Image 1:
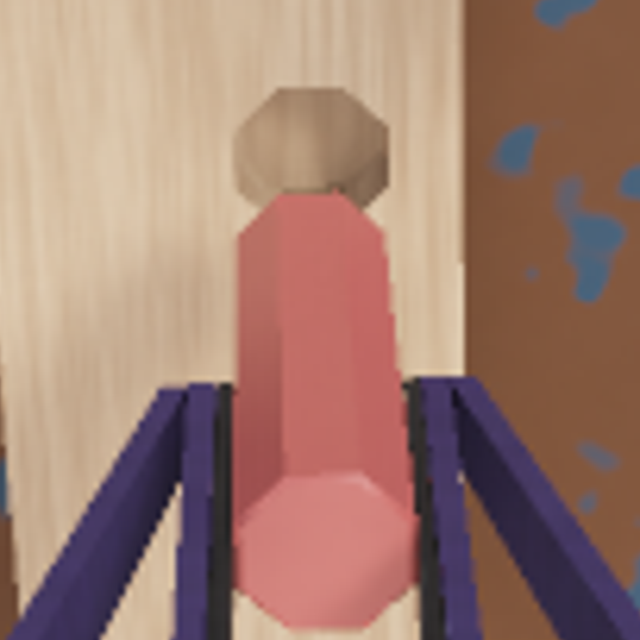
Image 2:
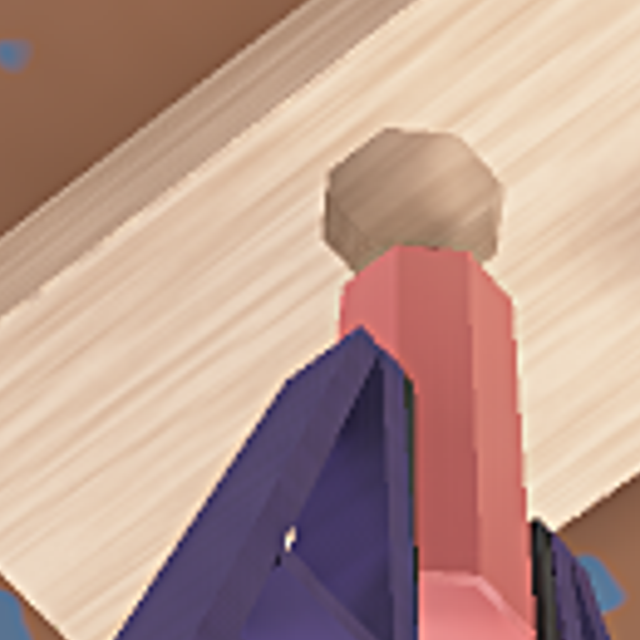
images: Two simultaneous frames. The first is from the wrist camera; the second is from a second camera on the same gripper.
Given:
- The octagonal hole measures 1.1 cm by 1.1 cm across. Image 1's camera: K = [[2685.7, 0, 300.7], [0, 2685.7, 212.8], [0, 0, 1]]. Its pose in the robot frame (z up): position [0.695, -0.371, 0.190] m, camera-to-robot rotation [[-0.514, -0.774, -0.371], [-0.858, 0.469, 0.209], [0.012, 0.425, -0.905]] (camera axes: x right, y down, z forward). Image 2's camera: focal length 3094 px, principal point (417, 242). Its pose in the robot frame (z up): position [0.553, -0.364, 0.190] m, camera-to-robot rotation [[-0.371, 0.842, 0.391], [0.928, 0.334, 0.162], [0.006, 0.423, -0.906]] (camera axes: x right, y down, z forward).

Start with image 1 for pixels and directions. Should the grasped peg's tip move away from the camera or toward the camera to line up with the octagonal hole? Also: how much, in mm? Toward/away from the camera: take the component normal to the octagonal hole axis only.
toward, 0.4 mm
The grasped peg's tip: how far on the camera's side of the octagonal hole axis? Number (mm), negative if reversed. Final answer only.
-0.4
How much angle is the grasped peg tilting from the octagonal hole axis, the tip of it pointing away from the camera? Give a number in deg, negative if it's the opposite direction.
0
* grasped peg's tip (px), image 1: (310, 259)
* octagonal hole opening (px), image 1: (312, 159)
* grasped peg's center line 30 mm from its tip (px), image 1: (322, 495)
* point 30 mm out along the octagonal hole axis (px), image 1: (320, 360)
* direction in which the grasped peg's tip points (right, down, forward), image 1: [-0.02, -0.42, 0.91]
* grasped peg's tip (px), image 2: (423, 322)
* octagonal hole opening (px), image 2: (413, 212)
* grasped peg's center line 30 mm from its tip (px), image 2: (425, 594)
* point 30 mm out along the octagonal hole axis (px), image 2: (415, 446)
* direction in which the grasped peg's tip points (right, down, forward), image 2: [0.00, -0.42, 0.91]
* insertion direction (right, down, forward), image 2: [-0.01, -0.42, 0.91]
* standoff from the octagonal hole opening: 15.1 mm
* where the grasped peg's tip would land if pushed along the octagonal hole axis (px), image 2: (422, 213)
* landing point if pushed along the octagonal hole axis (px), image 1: (307, 165)
